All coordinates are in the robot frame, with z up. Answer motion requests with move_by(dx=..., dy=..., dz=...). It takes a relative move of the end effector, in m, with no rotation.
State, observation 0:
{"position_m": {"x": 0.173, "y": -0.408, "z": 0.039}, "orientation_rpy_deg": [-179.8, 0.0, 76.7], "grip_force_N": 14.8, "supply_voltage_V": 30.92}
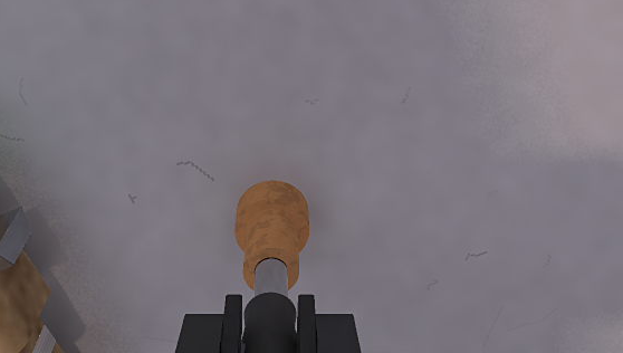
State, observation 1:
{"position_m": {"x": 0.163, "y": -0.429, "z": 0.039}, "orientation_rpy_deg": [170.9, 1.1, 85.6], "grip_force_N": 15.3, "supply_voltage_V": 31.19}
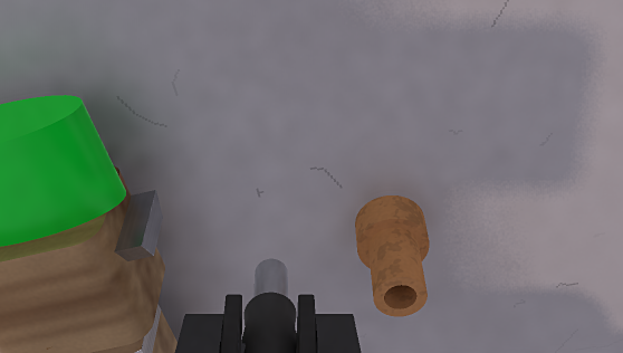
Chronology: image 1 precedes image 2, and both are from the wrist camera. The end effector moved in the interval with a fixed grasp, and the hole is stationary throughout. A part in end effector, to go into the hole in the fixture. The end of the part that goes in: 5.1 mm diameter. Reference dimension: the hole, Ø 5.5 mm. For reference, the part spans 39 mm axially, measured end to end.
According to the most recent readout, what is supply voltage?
31.19 V
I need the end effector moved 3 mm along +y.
move_by(dx=0.000, dy=0.003, dz=0.000)
